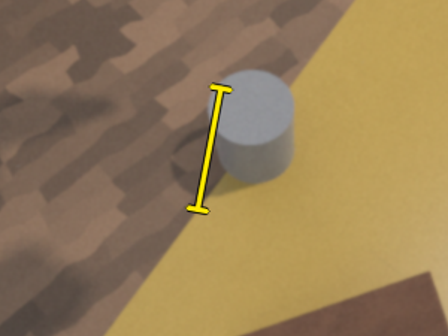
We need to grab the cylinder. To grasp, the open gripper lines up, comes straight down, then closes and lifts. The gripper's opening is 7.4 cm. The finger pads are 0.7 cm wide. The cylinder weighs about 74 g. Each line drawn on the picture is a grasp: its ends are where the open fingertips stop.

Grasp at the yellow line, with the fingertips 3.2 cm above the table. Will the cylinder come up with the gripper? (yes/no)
no
